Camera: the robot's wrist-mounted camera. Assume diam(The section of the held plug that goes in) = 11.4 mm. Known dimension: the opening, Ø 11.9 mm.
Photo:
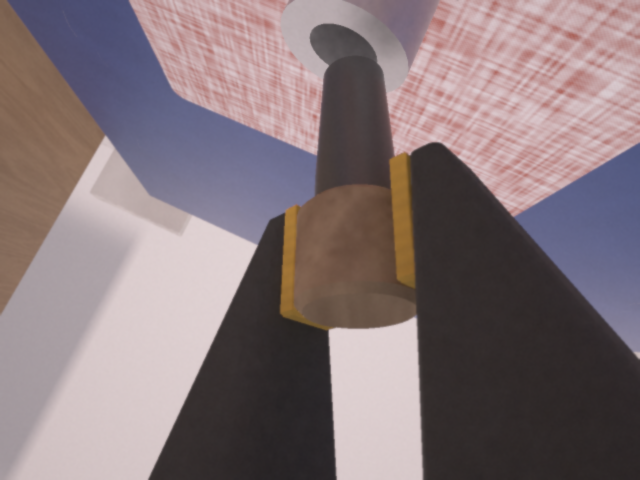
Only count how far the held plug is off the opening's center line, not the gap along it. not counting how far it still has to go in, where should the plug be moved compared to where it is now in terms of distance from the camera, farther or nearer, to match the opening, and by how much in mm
farther, 2.3 mm

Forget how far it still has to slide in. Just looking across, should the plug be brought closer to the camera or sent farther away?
farther away

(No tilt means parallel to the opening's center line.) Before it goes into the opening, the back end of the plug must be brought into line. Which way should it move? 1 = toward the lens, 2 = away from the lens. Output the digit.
2

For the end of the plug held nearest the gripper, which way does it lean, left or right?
right

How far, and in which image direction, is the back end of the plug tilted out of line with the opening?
19° to the right

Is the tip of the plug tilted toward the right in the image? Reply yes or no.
no

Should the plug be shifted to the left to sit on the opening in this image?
Yes

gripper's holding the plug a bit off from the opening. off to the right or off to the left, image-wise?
to the right
